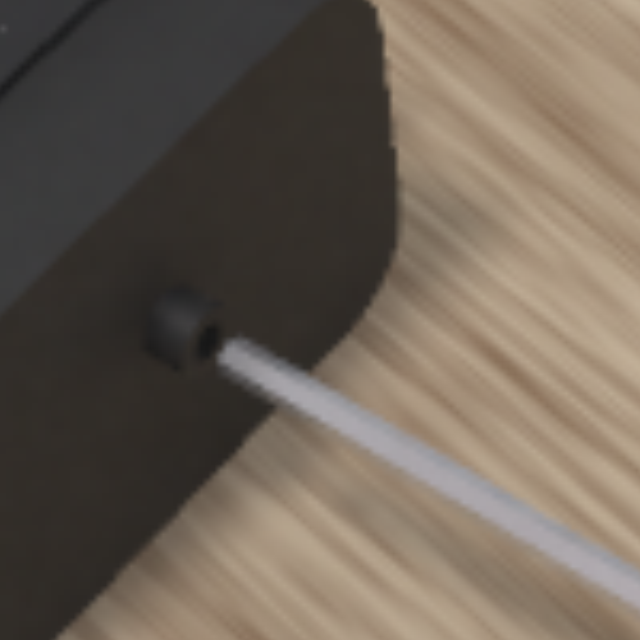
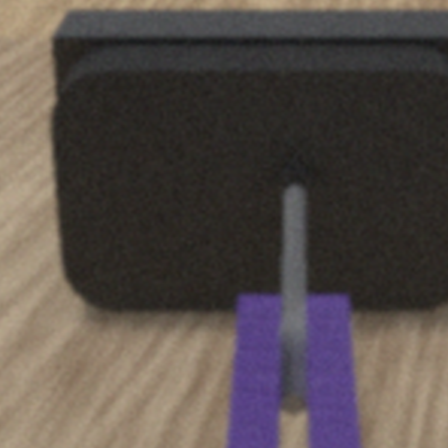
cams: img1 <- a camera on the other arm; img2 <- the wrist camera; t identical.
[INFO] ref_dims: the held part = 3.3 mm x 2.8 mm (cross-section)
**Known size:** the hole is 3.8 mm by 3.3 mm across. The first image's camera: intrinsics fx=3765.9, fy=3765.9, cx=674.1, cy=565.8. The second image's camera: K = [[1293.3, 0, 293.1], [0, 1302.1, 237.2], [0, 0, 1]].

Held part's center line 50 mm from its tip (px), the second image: (293, 356)
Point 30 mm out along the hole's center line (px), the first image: (513, 520)
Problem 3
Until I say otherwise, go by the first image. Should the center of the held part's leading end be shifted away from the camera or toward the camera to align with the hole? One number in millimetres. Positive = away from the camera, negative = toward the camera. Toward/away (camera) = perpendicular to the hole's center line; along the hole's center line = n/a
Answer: 0
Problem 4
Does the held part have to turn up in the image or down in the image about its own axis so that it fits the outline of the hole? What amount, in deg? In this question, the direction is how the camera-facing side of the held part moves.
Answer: Unclear from this view: probably between 19 degrees up and 16 degrees down. A closer look or another angle would help.
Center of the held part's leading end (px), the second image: (294, 194)
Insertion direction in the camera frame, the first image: [-0.82, -0.47, 0.33]
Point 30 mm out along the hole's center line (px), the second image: (294, 274)
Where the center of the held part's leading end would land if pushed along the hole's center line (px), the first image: (207, 341)
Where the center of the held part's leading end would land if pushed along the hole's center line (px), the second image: (294, 189)
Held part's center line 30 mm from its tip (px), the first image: (535, 533)
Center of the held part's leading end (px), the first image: (229, 353)
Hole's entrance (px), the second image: (294, 189)
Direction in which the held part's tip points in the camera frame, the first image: [-0.81, -0.47, 0.33]
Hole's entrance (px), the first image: (207, 342)
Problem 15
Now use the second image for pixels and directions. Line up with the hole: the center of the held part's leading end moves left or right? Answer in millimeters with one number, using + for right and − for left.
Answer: 0
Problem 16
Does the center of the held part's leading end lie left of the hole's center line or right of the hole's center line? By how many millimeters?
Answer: 0 mm
